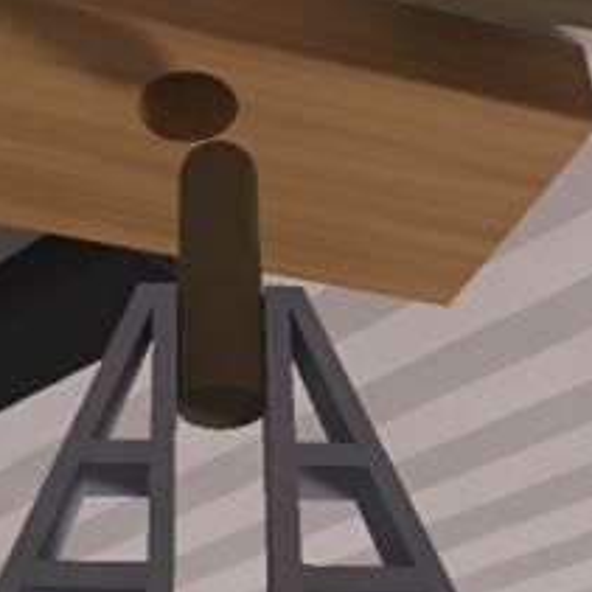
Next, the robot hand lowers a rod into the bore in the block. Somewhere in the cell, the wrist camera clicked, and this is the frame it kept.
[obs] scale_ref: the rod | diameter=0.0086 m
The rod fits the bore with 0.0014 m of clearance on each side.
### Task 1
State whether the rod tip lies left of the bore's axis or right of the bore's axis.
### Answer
right

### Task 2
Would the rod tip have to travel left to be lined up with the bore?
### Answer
yes

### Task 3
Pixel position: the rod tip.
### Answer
(217,150)

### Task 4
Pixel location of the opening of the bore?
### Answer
(187,107)

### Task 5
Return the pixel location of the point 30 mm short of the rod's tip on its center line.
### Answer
(221,384)

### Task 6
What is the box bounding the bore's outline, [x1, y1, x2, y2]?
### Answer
[136, 71, 238, 142]

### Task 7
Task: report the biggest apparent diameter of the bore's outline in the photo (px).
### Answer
101 px

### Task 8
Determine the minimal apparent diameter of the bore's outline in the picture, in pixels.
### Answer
71 px

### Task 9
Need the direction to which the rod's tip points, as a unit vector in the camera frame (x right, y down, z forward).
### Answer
[0.02, -0.82, 0.57]

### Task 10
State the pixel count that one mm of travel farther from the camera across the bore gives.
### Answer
6.3

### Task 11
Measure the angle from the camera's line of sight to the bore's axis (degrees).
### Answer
46°

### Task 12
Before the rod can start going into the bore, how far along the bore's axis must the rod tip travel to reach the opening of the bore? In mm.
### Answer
6 mm

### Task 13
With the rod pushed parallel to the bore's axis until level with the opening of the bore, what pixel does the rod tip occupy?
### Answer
(217,108)

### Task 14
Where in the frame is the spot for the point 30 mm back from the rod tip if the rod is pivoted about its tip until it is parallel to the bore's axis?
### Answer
(221,384)

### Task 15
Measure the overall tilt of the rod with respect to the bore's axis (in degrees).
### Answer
0°
